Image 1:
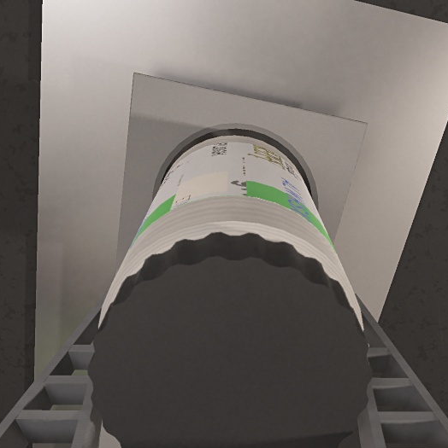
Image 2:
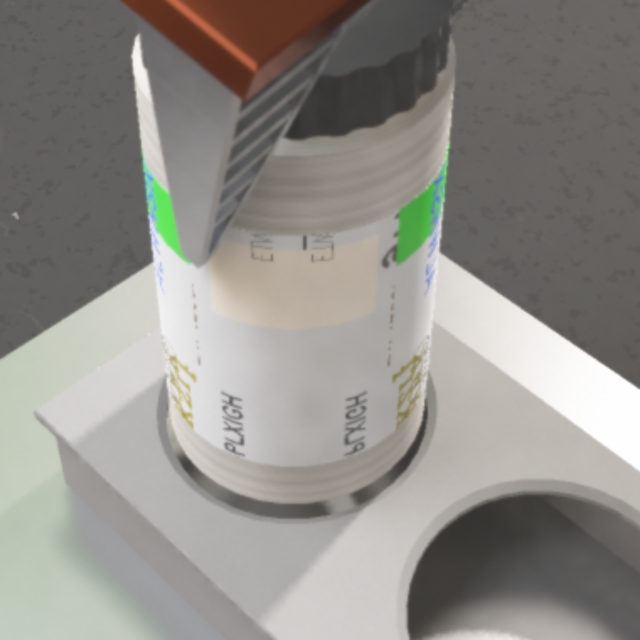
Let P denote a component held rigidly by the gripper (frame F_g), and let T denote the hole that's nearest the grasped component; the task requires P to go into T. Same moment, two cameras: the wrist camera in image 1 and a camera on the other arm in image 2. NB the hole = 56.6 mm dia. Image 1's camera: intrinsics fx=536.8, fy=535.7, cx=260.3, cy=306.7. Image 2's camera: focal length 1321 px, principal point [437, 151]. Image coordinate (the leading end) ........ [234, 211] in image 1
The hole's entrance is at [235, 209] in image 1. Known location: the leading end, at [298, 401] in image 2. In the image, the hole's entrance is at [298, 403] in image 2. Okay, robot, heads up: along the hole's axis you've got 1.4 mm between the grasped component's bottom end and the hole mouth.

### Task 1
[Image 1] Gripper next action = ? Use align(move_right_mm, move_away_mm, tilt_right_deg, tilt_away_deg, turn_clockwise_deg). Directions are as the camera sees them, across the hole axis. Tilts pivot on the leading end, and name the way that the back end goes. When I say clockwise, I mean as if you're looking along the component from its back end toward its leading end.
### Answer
align(0.5, -0.4, 0, 0, 0)
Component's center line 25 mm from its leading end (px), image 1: [234, 234]
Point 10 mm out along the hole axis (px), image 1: [235, 218]
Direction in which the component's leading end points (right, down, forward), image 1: [-0.04, -0.45, 0.89]
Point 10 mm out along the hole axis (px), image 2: [298, 373]
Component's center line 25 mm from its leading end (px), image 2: [297, 324]
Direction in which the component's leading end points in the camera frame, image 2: [-0.07, 0.75, 0.65]
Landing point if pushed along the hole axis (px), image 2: [298, 405]
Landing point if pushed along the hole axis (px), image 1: [234, 210]
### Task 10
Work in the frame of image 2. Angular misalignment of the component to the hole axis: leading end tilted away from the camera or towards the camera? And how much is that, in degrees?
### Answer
0°
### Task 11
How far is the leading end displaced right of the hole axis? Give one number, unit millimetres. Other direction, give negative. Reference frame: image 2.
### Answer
0
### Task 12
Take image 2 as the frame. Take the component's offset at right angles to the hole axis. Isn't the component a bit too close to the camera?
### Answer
Yes
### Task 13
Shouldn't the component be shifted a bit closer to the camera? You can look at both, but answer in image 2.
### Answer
No
